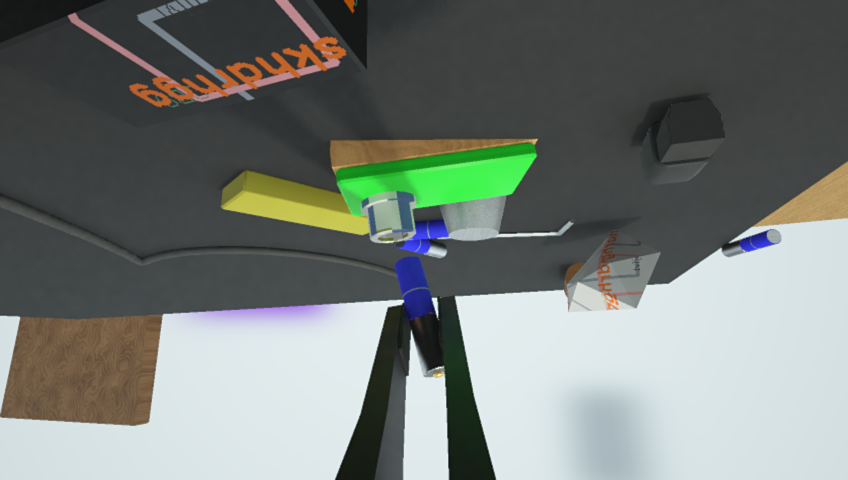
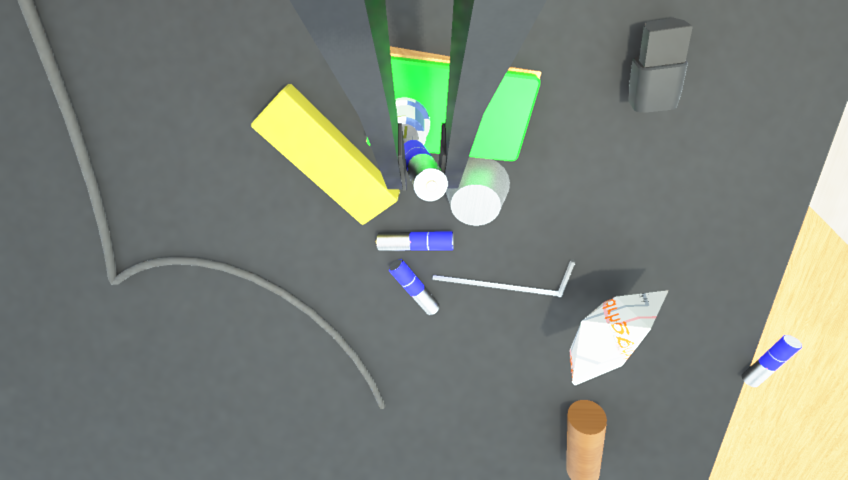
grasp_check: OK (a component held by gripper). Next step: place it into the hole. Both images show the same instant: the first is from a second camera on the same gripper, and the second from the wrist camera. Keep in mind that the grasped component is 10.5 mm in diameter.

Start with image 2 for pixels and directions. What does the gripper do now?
Swing the component's rear end 7° left and 16° farther from the camera, pivoting on its tip. Move the component 4.0 mm left and 0.7 mm closer to the camera. Then slide it straight in.
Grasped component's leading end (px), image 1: [407, 262]
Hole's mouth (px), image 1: [393, 236]
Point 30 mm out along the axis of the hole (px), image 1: [404, 312]
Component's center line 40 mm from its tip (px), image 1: [434, 361]
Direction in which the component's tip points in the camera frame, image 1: [-0.26, -0.83, 0.50]
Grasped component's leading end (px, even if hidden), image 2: [413, 152]
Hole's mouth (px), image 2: [404, 137]
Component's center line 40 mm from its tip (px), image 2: [429, 181]
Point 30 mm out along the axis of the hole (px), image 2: [402, 176]
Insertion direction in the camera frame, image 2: [-0.01, -0.66, 0.76]
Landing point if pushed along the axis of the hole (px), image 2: [413, 139]
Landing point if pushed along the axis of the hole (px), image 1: [403, 235]
